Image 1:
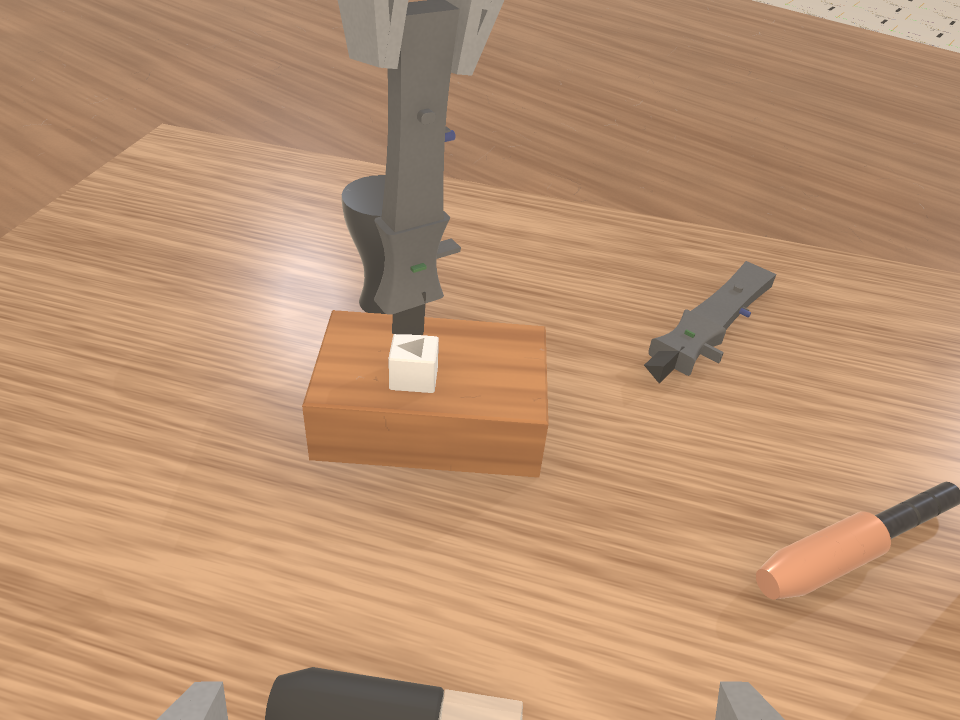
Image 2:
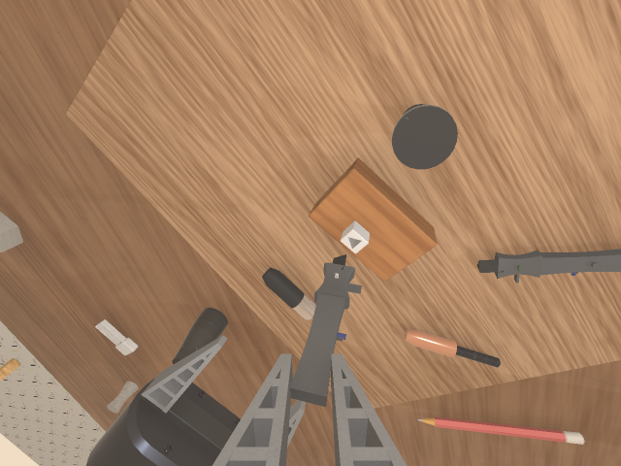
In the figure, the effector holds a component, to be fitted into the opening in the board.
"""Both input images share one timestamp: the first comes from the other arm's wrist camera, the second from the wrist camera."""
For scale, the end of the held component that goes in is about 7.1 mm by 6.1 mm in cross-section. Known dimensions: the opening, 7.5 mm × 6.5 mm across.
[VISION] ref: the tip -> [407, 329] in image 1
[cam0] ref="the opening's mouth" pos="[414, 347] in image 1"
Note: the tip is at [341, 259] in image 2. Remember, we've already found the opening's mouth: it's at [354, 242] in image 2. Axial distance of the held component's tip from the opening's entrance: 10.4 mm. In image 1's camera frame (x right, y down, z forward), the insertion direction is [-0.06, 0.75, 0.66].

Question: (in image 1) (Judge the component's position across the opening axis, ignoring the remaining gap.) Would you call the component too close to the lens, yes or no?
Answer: Yes

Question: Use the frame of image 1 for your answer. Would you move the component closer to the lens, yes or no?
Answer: No

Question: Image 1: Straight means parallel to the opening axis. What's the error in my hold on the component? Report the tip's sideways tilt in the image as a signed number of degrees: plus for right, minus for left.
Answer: -2.1°

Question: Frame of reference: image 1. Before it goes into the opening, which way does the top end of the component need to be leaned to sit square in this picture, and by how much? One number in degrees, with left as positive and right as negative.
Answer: 2.1°

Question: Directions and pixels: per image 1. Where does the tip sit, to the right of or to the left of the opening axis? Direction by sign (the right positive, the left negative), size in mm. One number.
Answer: -1.5

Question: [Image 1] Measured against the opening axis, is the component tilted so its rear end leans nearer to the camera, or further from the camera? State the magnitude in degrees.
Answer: 1.0 degrees nearer

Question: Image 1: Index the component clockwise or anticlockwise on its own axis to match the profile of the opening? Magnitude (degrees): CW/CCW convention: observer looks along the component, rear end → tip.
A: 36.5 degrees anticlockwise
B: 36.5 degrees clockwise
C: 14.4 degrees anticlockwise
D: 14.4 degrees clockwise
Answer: B
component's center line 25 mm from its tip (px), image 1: [412, 236]
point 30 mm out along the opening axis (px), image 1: [414, 241]
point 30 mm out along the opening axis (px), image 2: [345, 277]
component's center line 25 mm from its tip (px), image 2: [333, 293]
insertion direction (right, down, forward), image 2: [0.24, -0.47, 0.85]
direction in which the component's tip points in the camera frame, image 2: [0.22, -0.51, 0.83]
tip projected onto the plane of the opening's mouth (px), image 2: [345, 248]
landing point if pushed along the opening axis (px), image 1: [407, 363]
